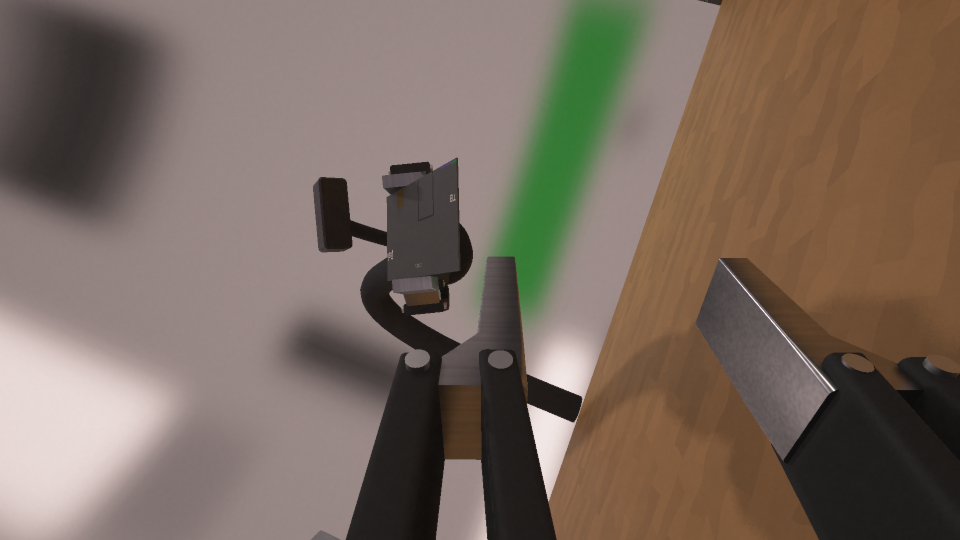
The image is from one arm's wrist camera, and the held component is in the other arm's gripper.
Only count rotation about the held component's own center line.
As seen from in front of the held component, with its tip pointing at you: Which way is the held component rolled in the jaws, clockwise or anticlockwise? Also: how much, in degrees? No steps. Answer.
5 degrees clockwise

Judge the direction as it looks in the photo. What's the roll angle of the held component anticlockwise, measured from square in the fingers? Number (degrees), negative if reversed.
-5

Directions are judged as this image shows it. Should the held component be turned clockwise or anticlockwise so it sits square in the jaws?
anticlockwise
